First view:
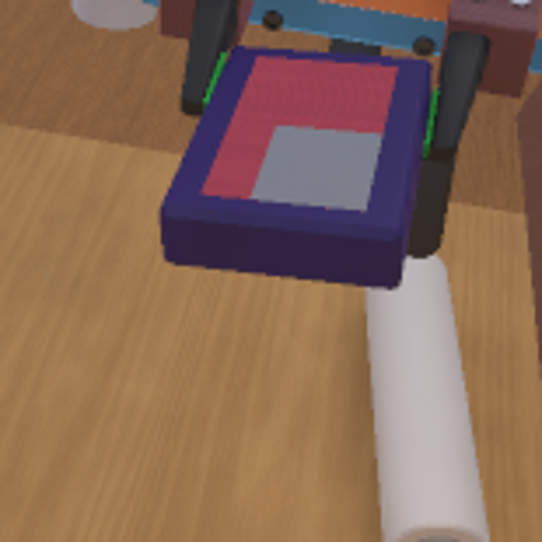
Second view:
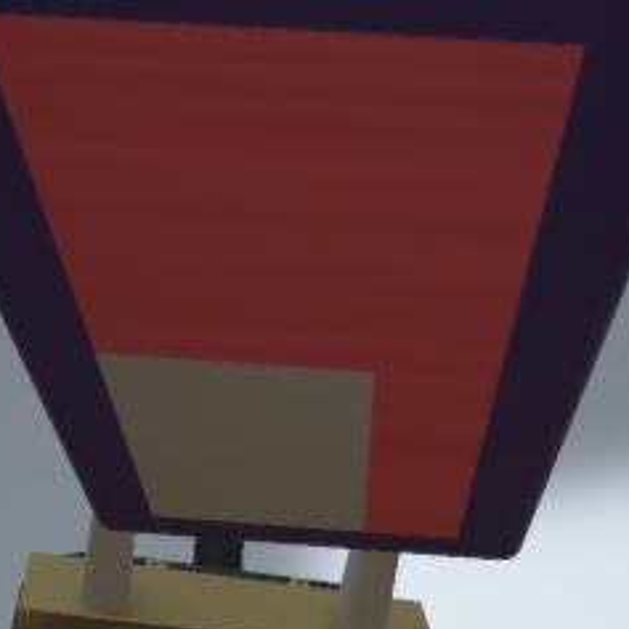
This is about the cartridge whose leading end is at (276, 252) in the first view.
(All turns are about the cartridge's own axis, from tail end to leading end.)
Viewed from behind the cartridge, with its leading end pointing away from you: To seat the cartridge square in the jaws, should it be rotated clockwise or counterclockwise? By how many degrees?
Counterclockwise, 7 degrees
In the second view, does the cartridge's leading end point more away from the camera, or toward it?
Away
